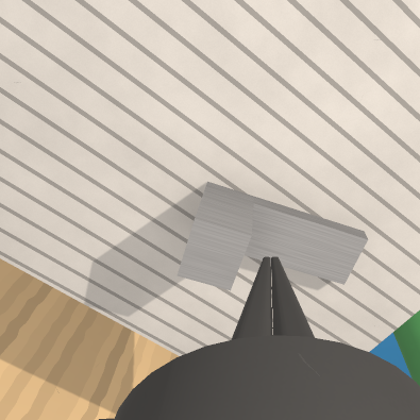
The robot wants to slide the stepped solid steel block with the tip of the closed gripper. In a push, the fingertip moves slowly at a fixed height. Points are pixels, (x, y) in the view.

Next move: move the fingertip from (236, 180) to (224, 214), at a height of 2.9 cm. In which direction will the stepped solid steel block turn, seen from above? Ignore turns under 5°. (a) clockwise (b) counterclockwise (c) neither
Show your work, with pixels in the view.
In the view, it goes mostly down.
The center of mass is at (249, 236). Projected to the push's height, it's at (249, 241).
The push's line passes left of the center of mass.
Pushing down, left of the center of mass, turns it counterclockwise.
Answer: b
